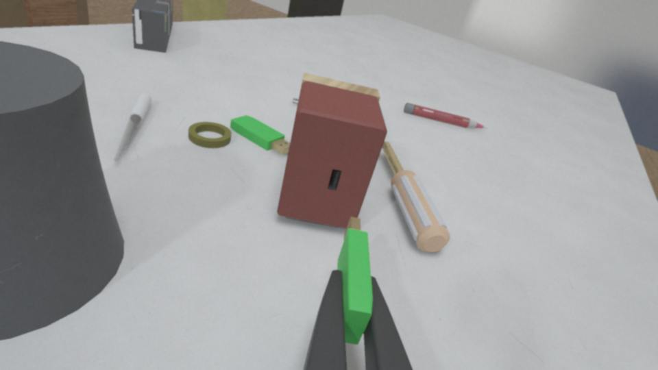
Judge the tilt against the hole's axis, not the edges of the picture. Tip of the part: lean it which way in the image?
Left

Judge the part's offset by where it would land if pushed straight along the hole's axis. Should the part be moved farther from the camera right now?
No

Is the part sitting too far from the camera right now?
Yes

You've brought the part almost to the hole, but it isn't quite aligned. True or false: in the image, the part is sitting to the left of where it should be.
False

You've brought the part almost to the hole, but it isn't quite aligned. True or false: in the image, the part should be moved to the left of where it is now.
True
